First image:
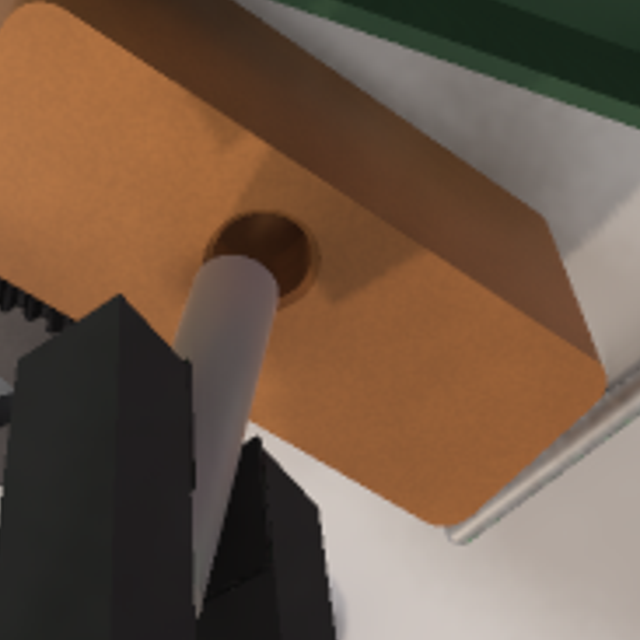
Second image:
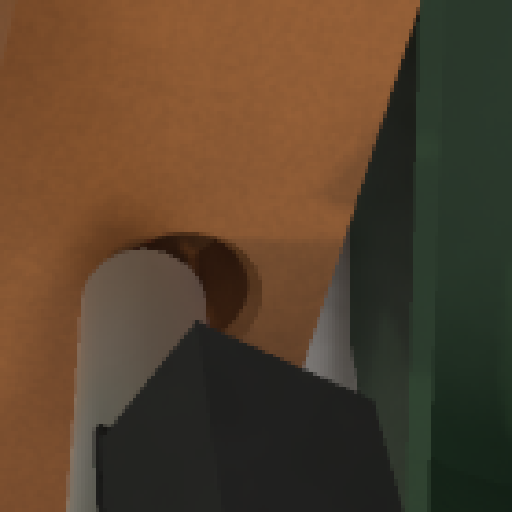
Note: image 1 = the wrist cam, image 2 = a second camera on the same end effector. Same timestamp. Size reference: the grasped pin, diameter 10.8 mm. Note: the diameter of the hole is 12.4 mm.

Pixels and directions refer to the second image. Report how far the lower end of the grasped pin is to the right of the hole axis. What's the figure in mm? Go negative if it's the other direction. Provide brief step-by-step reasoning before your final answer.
Tip at (143, 302), hole at (181, 299)
Gap along the axis ≈ 2.2 mm
Pushed straight in, it lands at (140, 284)
Its miss has a component of 37.5 px to the left
Scale that way ≈ 11.29 px/mm
Offset = 37.5 / 11.29 = 3.3 mm
=> -3.3
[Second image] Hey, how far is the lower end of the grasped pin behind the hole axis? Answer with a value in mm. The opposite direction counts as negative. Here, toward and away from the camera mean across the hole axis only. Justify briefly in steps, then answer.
The second image: tip at (143, 302), hole at (181, 299)
The first image: tip at (236, 289), hole at (262, 262)
Let g be the gap along the axis, d the offset away from the second image's camera, and s the offset to the right in the second image
s ≈ -3.3 mm
In the second image it looks -0.4 mm out along the axis: 0.67 g + 0.74 d + 0.01 s = -0.4
In the first image it looks -3.3 mm across the axis (right is positive): 0.95 d + 0.31 s = -3.3
Solving: g = 2.1 mm, d = -2.4 mm
=> -2.4
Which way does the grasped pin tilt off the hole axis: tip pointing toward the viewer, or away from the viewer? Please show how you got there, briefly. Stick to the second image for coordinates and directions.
Tip at (143, 302)
10 mm back along its center line: (143, 377)
If it were straight, that would be at (157, 392)
The difference has a component of 15.1 px toward the viewer
At about 9.91 px/mm, that's 15.1 / 9.91 = 1.5 mm
Its tail end leans asin(1.5 / 10) = 9° that way, so its tip points away from the viewer
=> away
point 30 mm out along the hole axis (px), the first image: (268, 402)
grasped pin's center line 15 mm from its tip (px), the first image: (215, 360)
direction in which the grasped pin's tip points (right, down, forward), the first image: [0.22, -0.67, 0.71]
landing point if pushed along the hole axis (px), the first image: (236, 281)
